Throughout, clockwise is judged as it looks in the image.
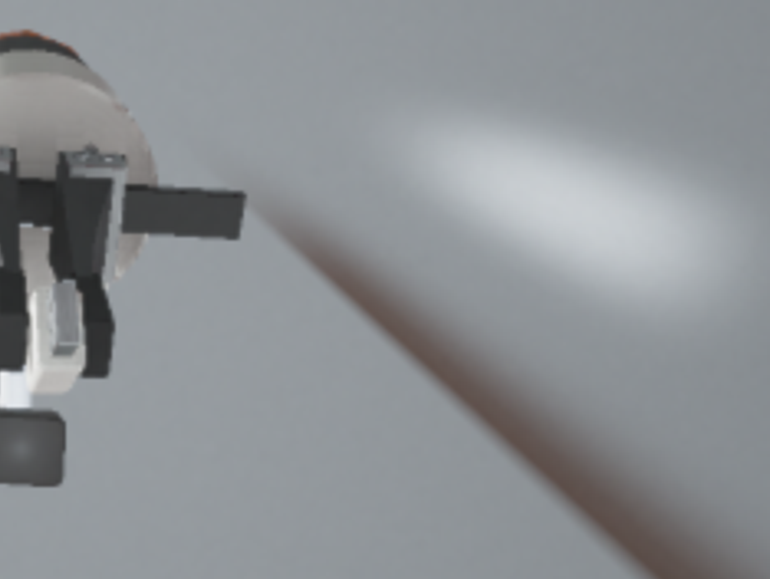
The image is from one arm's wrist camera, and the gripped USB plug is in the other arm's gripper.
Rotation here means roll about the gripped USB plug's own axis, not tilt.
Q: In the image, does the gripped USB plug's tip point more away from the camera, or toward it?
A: Toward
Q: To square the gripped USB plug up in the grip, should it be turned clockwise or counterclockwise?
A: Clockwise
